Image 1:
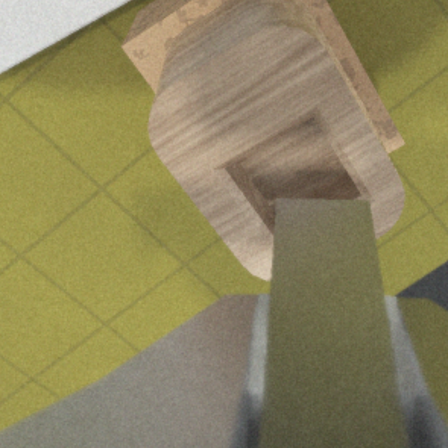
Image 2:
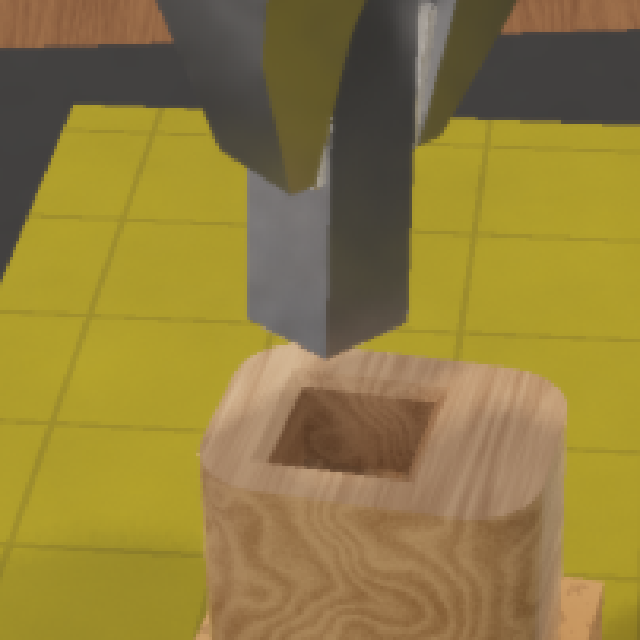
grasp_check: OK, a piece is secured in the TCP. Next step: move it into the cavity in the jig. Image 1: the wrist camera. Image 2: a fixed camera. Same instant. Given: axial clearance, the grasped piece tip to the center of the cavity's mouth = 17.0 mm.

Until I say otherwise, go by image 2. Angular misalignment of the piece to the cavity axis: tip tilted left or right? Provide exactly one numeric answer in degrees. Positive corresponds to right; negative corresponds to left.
-2.5

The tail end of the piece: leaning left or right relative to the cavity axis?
right

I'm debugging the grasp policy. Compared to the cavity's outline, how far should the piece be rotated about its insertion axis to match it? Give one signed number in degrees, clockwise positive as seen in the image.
-31.4°

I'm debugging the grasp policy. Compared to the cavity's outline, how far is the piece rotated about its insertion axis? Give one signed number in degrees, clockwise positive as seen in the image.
31.4°

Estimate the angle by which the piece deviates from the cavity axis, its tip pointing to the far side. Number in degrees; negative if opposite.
-5.3

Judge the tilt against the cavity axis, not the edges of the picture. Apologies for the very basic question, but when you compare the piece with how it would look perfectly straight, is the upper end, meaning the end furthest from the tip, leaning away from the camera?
Yes

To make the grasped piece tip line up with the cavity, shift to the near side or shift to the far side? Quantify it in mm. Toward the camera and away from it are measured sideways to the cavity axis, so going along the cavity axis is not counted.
far side, 1.2 mm
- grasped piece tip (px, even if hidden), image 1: (321, 235)
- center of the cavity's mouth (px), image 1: (295, 186)
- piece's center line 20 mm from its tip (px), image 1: (323, 309)
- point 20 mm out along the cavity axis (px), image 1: (305, 239)
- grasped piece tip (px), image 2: (327, 325)
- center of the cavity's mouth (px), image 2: (351, 423)
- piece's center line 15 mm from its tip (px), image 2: (329, 224)
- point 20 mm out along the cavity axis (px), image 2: (349, 301)
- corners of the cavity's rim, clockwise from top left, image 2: (302, 376), (435, 393), (404, 473), (265, 454)
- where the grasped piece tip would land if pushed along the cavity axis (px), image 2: (329, 429)
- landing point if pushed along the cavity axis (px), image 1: (310, 191)
